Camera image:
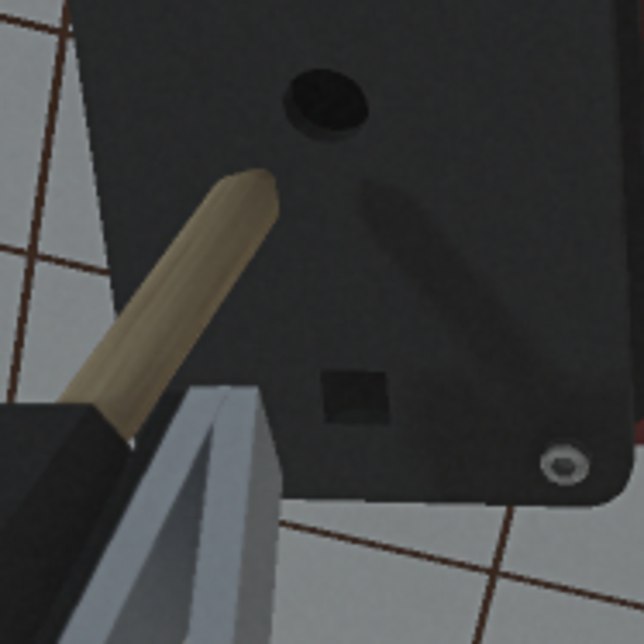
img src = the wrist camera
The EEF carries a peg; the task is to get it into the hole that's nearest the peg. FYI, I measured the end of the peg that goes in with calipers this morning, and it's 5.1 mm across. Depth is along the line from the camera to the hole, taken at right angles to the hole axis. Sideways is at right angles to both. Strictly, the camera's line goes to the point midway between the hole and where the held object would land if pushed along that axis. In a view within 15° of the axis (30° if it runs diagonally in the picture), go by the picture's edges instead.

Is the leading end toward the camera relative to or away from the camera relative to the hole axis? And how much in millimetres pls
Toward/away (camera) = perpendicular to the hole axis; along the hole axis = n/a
Away, 1.5 mm
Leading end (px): [261, 180]
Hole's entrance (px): [325, 106]
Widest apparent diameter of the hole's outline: 87 px
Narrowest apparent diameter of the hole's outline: 72 px
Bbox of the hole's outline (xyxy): [283, 69, 368, 142]
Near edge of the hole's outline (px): [346, 76]
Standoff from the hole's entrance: 9.1 mm
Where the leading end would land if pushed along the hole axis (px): [307, 113]
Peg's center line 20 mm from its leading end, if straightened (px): [135, 360]
